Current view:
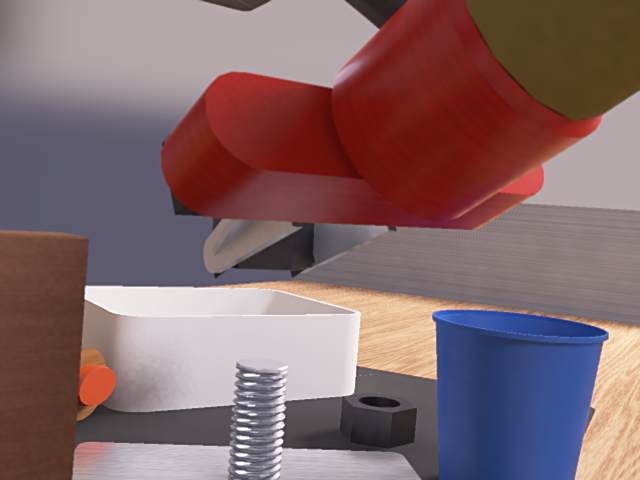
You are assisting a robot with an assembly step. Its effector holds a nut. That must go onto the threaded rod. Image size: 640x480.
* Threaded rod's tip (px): [262, 363]
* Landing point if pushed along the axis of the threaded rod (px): [254, 363]
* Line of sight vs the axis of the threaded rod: 78°
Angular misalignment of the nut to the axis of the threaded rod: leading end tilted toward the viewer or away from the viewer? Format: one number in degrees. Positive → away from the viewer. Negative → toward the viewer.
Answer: 1
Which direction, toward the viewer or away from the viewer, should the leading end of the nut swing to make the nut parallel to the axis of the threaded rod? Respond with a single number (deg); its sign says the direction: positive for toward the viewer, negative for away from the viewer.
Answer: 1
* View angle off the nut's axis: 85°
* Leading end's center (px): [262, 266]
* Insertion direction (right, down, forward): [-0.08, 1.00, 0.03]
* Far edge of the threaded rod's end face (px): [262, 358]
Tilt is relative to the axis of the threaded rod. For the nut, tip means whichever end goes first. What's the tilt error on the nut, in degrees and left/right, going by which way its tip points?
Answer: 2° right
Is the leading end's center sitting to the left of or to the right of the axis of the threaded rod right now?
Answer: Left
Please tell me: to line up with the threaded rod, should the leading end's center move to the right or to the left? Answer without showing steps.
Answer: Right
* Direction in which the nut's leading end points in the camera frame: [-0.04, 1.00, 0.05]
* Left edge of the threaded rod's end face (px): [237, 361]
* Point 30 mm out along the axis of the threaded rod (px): [268, 282]
